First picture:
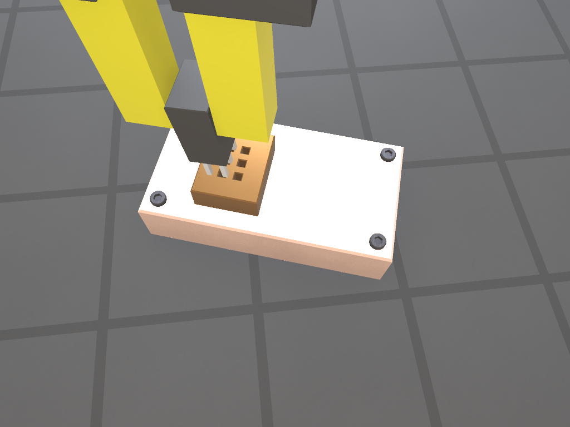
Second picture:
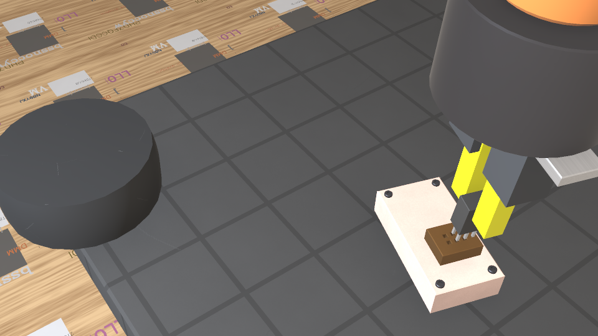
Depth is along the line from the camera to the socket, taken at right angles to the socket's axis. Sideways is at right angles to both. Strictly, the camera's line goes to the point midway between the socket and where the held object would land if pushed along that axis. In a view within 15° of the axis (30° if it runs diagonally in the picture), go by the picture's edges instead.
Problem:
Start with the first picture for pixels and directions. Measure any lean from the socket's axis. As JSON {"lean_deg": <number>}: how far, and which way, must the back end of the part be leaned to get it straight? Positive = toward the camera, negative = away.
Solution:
{"lean_deg": 2}

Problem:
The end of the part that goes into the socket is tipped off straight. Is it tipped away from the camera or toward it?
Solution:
toward

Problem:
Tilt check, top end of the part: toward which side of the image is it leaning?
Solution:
Left

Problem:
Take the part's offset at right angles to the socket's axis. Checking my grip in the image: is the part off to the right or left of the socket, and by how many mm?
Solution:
Left, 3.6 mm

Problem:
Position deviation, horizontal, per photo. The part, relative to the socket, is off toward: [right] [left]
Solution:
Left

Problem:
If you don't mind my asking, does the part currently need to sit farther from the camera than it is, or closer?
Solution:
farther

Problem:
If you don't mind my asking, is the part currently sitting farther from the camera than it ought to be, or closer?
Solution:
closer
